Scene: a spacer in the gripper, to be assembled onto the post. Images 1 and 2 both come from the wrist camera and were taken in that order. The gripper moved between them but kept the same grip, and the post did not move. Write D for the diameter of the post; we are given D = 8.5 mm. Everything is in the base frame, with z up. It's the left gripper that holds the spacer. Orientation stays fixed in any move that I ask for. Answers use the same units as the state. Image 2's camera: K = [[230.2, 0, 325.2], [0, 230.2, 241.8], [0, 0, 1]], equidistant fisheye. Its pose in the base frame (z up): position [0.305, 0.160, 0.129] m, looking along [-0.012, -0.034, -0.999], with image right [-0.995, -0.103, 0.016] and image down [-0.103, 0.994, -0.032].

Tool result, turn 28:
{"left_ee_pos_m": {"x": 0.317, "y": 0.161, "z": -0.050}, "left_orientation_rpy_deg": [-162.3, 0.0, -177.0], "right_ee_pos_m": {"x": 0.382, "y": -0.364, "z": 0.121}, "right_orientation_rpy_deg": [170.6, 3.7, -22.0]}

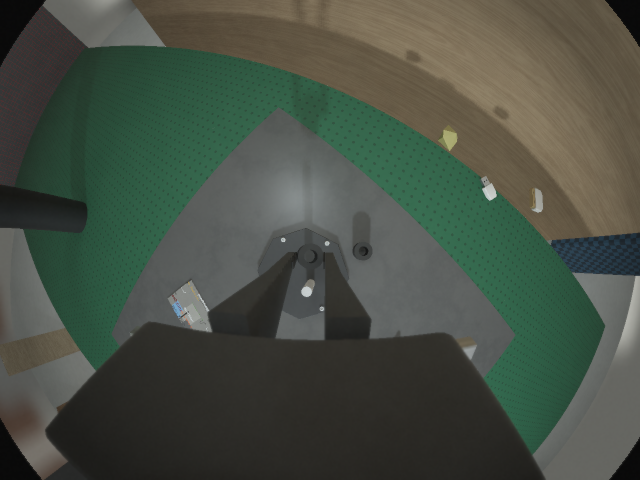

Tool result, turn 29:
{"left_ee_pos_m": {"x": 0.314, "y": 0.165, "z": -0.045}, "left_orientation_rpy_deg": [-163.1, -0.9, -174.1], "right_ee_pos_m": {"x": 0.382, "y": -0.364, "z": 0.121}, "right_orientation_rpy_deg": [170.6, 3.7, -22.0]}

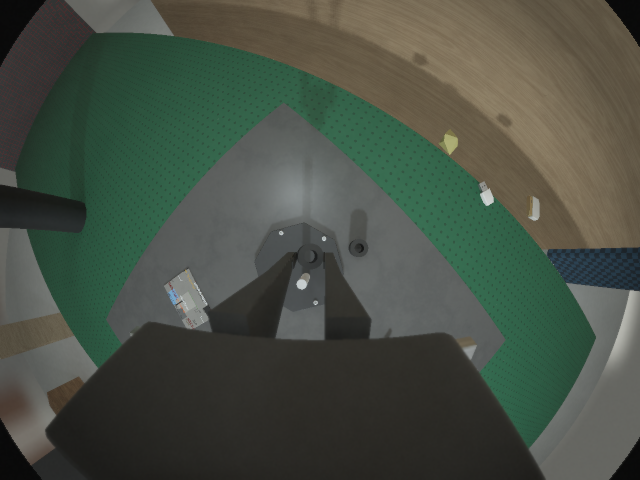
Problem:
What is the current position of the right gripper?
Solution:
{"x": 0.382, "y": -0.364, "z": 0.121}
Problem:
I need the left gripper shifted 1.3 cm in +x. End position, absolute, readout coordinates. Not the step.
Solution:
{"x": 0.327, "y": 0.165, "z": -0.045}
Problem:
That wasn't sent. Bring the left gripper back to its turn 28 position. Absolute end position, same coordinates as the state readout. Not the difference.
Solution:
{"x": 0.317, "y": 0.161, "z": -0.050}
